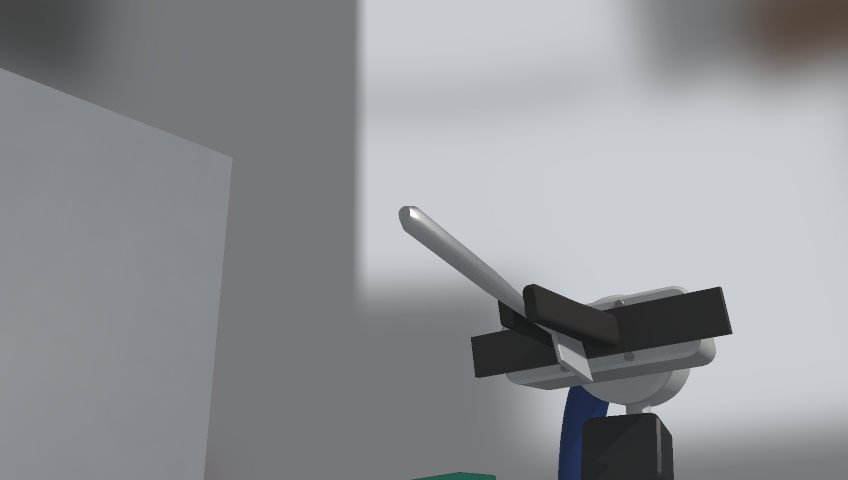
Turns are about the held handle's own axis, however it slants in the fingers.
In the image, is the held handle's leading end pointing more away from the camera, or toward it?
Toward
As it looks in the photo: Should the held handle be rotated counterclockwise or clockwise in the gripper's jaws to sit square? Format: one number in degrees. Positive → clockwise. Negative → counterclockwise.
9
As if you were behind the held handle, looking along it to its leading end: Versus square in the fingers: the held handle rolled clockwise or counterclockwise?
Clockwise
